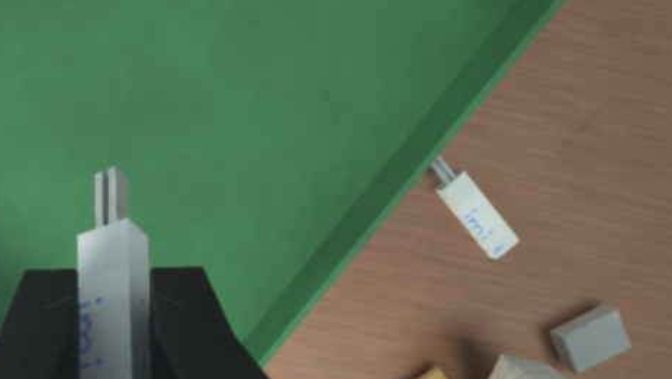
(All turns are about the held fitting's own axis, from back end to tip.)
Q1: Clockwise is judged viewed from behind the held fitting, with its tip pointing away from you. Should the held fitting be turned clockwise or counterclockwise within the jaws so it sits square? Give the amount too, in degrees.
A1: clockwise, 31 degrees

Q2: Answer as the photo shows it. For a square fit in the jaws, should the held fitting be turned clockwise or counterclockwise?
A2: clockwise

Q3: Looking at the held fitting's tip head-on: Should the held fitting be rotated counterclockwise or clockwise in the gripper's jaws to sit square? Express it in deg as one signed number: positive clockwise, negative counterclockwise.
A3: -31
